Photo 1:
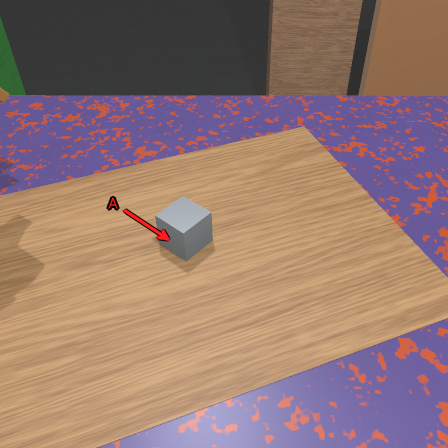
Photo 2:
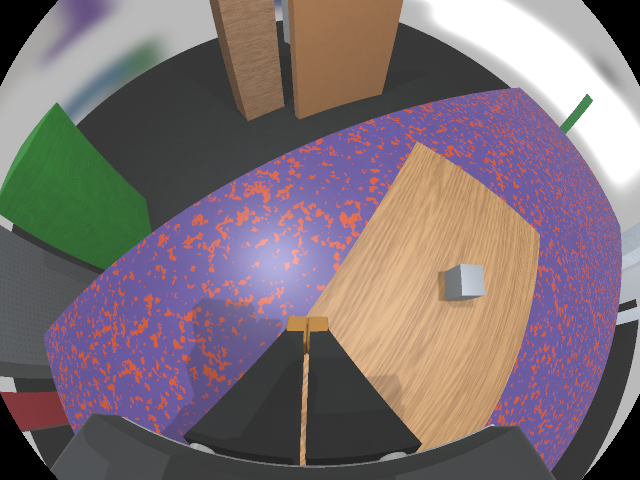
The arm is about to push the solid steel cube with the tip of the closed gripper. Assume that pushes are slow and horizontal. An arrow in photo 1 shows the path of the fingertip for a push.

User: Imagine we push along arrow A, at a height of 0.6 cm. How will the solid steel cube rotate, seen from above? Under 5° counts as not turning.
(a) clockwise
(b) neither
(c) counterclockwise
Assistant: c

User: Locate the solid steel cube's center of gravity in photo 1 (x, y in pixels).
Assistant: (184, 228)
